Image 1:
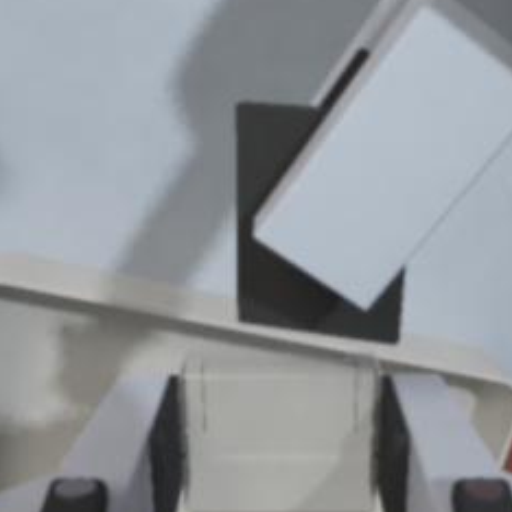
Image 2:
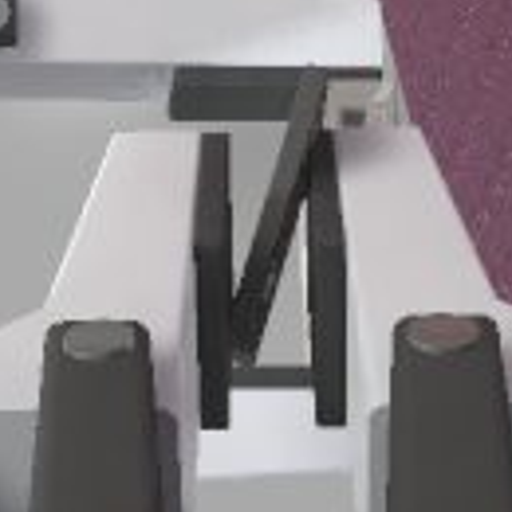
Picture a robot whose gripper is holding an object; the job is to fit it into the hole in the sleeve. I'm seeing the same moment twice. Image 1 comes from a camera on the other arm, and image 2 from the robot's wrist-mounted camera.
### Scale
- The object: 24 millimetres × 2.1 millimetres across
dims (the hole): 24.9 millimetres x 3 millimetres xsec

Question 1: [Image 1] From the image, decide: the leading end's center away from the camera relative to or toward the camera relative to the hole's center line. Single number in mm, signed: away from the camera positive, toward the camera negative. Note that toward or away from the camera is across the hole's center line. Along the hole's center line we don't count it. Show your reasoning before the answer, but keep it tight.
Leading end at [316, 331], hole at [279, 362]
Gap along the axis ≈ 9.4 mm
Pushed straight in, it lands at [315, 389]
Its miss has a component of 25.7 px toward the camera
Scale that way ≈ 2.79 px/mm
Offset = 25.7 / 2.79 = 9.2 mm
Answer: -9.2
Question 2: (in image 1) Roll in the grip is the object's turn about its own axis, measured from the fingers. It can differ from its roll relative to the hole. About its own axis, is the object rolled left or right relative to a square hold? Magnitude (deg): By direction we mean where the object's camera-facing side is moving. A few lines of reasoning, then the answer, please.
Across its leading end, its midline runs from [239, 320] to [398, 343]
Square in the fingers, that would run from [234, 330] to [399, 332]
So it's rolled about 18° left
Answer: left, 18°
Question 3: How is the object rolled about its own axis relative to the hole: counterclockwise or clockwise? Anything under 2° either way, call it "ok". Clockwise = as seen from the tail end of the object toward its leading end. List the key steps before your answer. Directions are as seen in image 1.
Across its leading end, its midline runs from [239, 320] to [398, 343]
Matched to the hole, that would run from [234, 330] to [399, 332]
So it's rolled about 18° clockwise
Answer: clockwise
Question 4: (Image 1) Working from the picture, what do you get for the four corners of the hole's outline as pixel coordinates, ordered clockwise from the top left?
[203, 359], [356, 359], [358, 366], [201, 366]
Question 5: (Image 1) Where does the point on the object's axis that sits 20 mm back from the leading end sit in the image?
[321, 198]
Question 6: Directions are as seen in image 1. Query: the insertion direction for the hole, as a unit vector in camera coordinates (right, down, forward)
[0.00, 0.92, 0.39]
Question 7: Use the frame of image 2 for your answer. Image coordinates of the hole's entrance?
[357, 216]
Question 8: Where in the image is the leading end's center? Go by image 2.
[277, 252]
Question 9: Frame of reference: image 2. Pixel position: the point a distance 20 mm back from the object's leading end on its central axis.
[277, 222]
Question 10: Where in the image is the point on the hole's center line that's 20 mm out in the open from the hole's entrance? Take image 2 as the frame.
[375, 180]
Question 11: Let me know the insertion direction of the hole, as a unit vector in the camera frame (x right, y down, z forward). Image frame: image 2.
[-0.02, 0.28, 0.96]
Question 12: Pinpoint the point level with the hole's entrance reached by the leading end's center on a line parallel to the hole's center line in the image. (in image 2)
[274, 266]
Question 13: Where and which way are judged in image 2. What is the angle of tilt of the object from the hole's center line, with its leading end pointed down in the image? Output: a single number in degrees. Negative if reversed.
-1
